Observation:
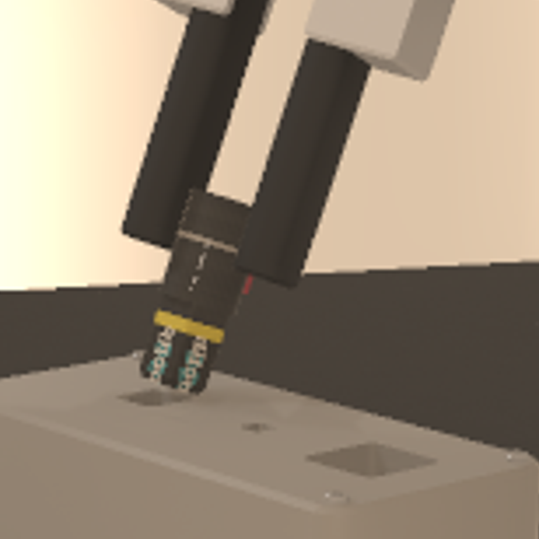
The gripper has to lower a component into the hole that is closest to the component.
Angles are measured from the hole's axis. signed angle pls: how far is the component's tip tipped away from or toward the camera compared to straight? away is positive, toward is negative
-12°

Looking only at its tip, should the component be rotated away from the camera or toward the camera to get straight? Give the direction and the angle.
Away from the camera, 12°

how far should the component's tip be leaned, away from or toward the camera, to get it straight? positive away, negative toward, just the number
+12°

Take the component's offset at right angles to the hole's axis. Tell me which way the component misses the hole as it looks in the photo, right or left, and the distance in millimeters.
Right, 3.3 millimeters

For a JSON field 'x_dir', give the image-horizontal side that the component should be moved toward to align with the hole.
left

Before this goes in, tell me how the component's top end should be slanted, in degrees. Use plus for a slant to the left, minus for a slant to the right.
+17°
